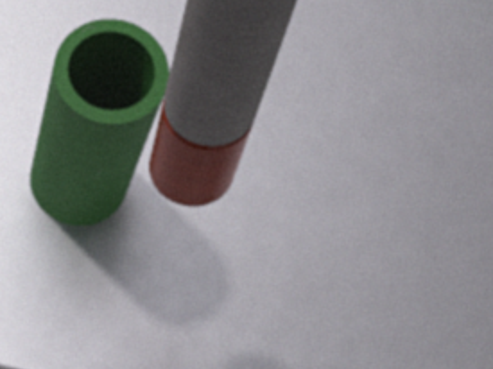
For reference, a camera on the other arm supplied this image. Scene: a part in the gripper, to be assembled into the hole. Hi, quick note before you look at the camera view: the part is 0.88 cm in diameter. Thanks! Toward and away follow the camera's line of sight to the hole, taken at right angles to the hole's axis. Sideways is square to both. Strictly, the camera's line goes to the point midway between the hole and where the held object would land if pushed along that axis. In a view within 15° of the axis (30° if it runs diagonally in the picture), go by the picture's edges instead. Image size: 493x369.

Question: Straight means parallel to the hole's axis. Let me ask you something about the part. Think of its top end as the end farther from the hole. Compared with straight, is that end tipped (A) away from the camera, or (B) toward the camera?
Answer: A

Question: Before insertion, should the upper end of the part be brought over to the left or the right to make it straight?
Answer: right

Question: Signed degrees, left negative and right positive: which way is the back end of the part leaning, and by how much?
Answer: -4°

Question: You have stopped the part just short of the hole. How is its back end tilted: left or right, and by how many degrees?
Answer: Left, 4°

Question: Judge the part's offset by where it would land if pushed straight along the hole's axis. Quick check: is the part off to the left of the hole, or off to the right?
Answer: It's off to the right.

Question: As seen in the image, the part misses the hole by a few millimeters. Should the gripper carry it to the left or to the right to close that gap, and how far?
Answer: To the left, 12 mm

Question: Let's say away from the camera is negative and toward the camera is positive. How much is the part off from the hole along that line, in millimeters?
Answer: +9 mm

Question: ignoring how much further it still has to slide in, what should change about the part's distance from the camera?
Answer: make it farther

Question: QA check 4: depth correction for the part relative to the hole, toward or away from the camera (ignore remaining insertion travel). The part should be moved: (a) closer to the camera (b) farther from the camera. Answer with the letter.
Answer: b
